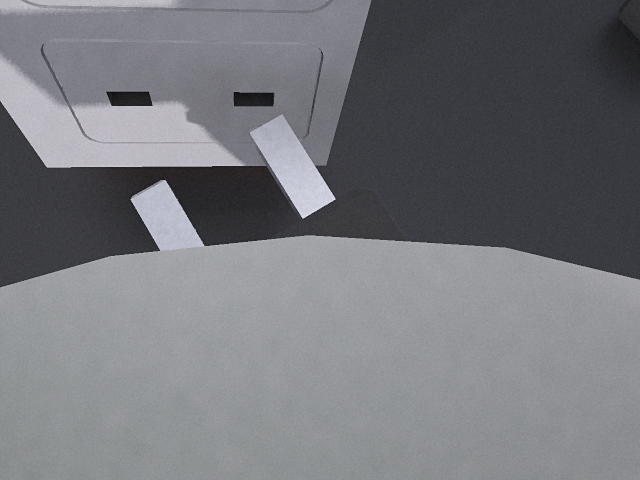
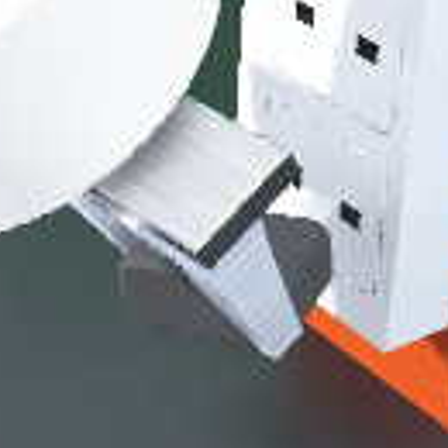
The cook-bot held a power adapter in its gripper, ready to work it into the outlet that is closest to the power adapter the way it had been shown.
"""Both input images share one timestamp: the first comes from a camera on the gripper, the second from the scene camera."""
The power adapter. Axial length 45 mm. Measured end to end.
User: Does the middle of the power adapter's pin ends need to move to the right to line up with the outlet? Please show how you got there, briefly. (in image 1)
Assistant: Tip at (207, 157), outlet at (192, 99)
Gap along the axis ≈ 14.1 mm
Pushed straight in, it lands at (207, 82)
Its miss has a component of 14.9 px to the right
Scale that way ≈ 5.76 px/mm
Offset = 14.9 / 5.76 = 2.6 mm
=> no
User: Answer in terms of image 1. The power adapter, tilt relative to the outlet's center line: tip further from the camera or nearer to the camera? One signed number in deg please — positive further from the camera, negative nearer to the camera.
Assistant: -4
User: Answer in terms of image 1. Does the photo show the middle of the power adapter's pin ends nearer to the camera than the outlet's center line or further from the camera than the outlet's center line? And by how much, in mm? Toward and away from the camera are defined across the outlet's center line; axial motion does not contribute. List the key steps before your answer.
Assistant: Image 1: tip at (207, 157), outlet at (192, 99)
Image 2: tip at (283, 196), outlet at (320, 195)
Let g be the gap along the axis, d the offset away from image 1's camera, and s the offset to the right in image 1
s ≈ 2.6 mm
In image 1 it looks 9.3 mm out along the axis: 0.87 g + 0.5 d - 0.01 s = 9.3
In image 2 it looks -2.6 mm across the axis (down is positive): 0.75 d + 0.66 s = -2.6
Solving: g = 14.0 mm, d = -5.8 mm
=> 5.8 mm nearer
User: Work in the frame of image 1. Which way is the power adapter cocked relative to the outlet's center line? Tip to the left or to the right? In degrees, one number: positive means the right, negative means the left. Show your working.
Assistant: Tip at (207, 157)
10 mm back along its center line: (238, 207)
If it were straight, that would be at (207, 213)
The difference has a component of 30.6 px to the right
At about 6.2 px/mm, that's 30.6 / 6.2 = 4.9 mm
Its tail end leans asin(4.9 / 10) = 29° that way, so its tip points to the left
=> -29
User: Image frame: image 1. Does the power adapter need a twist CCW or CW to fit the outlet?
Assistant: It needs a 6° twist CW.
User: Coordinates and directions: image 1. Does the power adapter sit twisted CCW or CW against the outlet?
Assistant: It sits twisted 6° CCW.
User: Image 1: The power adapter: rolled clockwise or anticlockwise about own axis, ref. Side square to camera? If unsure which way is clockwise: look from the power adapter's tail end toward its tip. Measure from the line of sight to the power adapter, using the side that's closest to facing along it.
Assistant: clockwise
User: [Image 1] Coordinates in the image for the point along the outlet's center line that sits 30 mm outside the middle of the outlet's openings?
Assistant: (191, 259)
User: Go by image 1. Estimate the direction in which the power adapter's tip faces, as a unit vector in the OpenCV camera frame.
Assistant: [-0.52, -0.84, 0.13]
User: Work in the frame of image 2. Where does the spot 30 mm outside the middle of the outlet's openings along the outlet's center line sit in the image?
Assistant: (219, 230)
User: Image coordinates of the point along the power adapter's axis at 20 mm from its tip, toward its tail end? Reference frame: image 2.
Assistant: (248, 242)
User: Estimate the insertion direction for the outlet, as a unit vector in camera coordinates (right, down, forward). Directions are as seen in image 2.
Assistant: [0.78, -0.28, 0.56]
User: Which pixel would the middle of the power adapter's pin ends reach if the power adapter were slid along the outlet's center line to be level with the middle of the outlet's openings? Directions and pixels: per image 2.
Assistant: (330, 180)
